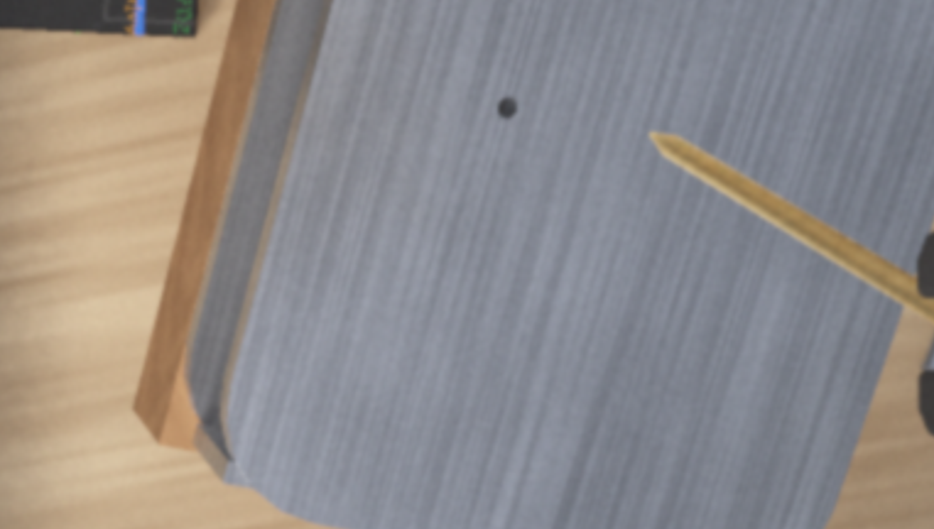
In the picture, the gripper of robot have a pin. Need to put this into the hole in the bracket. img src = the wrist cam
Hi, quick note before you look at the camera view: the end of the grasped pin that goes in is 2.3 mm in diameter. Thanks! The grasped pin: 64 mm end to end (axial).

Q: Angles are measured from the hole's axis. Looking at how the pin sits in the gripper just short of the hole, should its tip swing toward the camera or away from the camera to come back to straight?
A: Its tip should swing 11° away from the camera.

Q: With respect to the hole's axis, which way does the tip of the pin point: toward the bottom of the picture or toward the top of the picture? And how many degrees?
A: Up, 15°

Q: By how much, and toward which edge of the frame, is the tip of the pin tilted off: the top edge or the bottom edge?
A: 15° toward the top edge

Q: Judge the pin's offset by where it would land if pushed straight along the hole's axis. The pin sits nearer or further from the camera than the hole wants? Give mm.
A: Nearer, 2 mm.

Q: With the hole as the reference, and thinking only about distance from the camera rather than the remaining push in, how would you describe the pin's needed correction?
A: Further from the camera
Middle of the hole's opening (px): (507, 107)
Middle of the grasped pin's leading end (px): (650, 133)
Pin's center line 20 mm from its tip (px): (786, 216)
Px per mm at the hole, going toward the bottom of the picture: 8.3
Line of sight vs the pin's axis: 42°
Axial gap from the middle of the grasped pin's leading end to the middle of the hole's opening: 38 mm
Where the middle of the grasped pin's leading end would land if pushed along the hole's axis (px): (492, 107)
